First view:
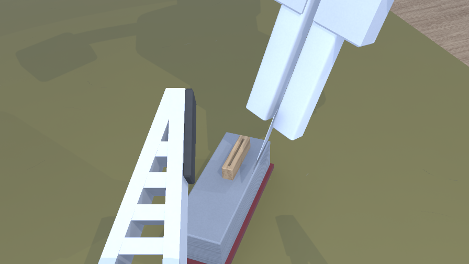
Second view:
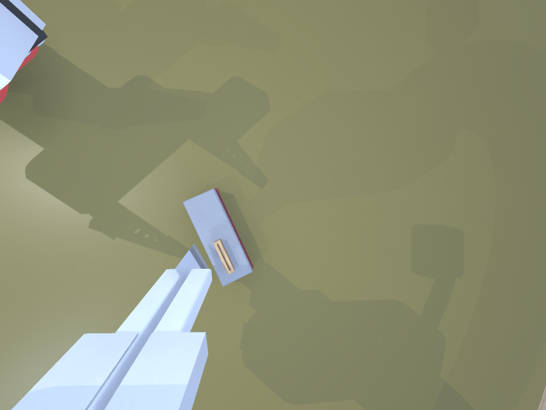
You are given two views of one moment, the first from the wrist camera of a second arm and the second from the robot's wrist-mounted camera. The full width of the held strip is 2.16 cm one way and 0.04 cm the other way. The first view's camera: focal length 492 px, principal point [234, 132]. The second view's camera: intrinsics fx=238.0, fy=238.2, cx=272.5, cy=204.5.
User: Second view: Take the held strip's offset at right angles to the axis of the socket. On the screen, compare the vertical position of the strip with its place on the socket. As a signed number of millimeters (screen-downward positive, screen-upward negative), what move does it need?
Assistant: +2 mm
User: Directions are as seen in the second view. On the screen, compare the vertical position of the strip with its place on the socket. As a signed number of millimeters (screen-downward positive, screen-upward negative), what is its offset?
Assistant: -2 mm
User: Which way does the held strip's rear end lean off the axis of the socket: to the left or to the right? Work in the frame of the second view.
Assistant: Left
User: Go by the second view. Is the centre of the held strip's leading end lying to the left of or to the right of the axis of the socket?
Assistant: Left
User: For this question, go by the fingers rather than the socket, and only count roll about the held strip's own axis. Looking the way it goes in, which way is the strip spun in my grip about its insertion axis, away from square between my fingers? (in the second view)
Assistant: Counterclockwise
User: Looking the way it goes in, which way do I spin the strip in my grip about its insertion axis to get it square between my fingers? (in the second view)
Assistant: Clockwise
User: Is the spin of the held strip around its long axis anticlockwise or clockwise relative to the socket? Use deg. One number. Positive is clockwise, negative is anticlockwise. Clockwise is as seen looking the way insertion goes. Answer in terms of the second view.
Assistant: -2
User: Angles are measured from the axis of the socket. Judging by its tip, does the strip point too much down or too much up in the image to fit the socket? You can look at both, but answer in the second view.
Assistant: up
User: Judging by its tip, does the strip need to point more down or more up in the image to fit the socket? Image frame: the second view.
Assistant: down
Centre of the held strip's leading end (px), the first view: [256, 164]
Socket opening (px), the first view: [236, 151]
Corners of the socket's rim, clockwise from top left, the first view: [242, 138], [244, 138], [229, 165], [227, 165]
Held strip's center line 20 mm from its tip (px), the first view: [269, 131]
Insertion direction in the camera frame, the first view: [0.04, 0.77, 0.63]
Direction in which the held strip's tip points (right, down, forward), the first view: [-0.28, 0.81, 0.52]
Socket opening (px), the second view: [223, 257]
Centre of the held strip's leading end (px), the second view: [201, 255]
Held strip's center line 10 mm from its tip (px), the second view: [197, 262]
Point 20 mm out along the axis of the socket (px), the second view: [222, 263]
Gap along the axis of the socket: 3 mm
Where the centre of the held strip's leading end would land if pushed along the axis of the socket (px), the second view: [201, 255]
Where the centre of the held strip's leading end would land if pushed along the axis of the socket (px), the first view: [256, 168]
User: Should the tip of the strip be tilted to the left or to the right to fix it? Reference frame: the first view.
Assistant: The tip should be tilted to the right.
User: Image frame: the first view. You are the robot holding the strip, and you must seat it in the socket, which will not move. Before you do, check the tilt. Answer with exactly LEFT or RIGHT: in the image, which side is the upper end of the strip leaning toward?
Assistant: RIGHT
